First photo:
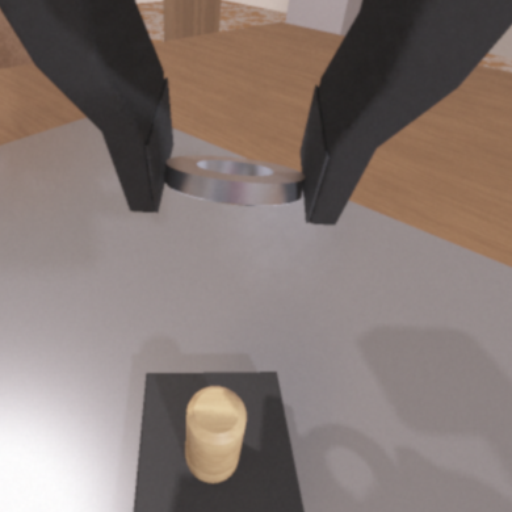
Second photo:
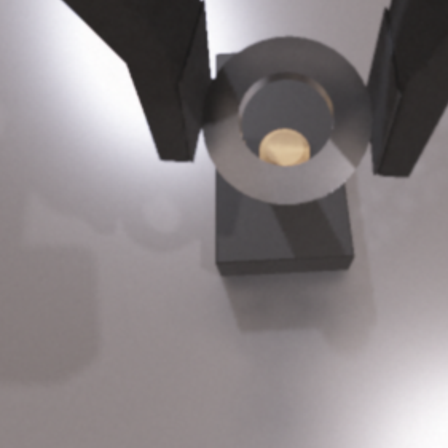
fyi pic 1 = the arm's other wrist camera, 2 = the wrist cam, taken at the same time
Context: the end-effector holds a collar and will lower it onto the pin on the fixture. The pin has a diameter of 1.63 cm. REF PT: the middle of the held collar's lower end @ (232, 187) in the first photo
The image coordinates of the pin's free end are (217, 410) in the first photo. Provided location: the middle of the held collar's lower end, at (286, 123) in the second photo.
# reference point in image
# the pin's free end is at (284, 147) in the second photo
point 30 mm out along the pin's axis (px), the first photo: (224, 341)
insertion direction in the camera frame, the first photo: [-0.05, 0.80, 0.60]
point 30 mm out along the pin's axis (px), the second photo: (286, 93)
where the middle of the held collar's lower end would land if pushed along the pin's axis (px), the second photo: (283, 220)
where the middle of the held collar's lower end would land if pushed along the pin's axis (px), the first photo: (218, 334)

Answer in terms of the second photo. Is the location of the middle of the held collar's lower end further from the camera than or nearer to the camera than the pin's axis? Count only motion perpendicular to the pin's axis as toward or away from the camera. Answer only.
nearer

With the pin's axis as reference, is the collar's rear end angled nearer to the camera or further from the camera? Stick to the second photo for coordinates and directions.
nearer
